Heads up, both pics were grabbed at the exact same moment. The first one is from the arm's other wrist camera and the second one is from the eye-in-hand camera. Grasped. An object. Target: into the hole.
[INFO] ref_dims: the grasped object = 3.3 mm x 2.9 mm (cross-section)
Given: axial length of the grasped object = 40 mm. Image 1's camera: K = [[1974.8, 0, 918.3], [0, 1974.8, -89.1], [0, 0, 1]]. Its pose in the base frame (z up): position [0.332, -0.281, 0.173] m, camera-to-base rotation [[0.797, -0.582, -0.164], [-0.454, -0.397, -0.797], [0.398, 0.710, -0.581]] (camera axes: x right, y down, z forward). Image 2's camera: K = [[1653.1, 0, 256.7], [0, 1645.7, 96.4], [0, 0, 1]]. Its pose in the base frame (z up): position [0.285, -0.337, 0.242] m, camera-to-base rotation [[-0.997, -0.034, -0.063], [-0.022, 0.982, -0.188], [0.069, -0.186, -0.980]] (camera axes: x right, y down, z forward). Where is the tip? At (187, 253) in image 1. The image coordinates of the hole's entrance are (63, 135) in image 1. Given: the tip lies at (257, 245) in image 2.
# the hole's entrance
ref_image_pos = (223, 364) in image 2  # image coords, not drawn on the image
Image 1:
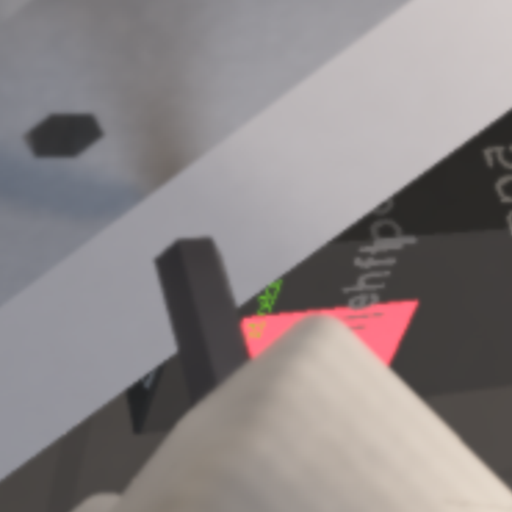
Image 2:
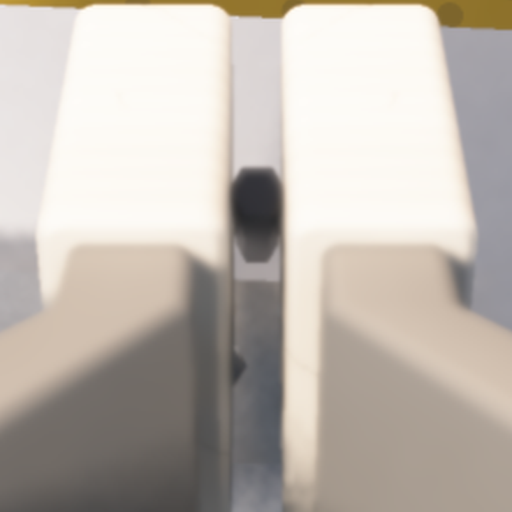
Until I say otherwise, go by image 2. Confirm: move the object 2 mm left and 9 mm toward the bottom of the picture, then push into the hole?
Not yet. Tilt the object's tail end 4 degrees right, pivoting on its tip. Twist it 2 degrees clockwise, as seen from its tail end. Then make that move, and push it straight in.
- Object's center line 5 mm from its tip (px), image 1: (209, 333)
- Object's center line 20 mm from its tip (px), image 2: (257, 223)
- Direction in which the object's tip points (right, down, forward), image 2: [0.00, 0.16, 0.99]
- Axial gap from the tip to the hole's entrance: 2 mm
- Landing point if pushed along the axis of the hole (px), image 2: (255, 247)
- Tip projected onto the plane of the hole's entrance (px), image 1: (178, 217)
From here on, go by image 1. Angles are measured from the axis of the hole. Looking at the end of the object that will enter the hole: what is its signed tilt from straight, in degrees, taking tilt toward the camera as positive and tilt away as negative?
-4°
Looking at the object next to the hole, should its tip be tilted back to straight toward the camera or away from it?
Its tip should be tilted back toward the camera.
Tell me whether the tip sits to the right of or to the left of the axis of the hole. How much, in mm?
Right, 4 mm
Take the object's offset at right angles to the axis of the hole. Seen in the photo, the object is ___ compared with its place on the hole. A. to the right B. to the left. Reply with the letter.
A
